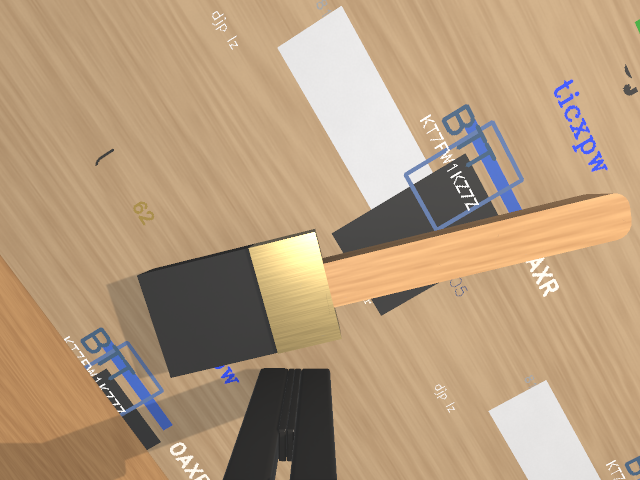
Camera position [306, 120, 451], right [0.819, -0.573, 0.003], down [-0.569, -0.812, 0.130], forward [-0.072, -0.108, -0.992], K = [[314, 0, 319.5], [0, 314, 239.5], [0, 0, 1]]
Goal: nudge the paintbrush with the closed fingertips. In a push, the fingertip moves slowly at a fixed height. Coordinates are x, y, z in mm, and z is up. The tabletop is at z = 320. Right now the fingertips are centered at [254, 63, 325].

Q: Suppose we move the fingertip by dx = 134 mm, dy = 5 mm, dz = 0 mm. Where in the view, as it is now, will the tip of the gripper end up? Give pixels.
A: [562, 190]

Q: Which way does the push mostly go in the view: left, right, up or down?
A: right

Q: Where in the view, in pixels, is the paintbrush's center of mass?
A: [338, 279]

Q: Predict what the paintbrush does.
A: It slides, and turns counterclockwise by about 10° (seen from above).

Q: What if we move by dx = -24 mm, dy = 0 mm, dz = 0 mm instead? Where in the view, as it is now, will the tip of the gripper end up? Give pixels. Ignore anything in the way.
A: [250, 409]
